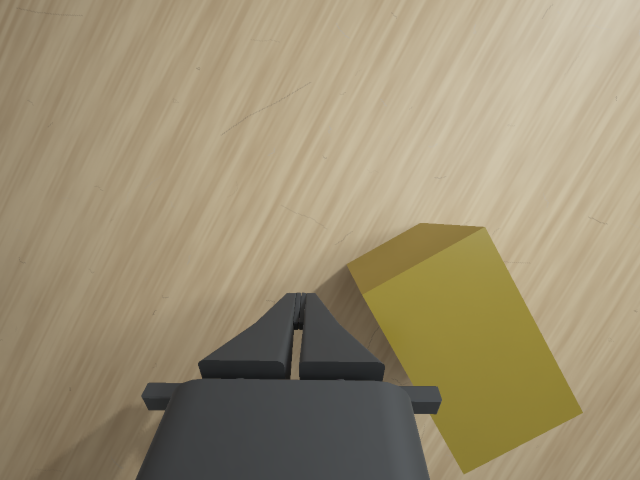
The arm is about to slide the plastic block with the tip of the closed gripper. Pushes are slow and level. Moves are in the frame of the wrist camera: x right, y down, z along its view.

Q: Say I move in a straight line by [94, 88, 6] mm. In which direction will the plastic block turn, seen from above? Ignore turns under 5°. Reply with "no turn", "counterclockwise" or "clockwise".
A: counterclockwise

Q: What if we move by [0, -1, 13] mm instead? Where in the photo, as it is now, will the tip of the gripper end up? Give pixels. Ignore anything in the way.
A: [302, 289]

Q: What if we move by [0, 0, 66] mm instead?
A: [306, 279]

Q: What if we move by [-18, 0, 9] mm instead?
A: [269, 292]

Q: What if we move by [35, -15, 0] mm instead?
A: [368, 267]
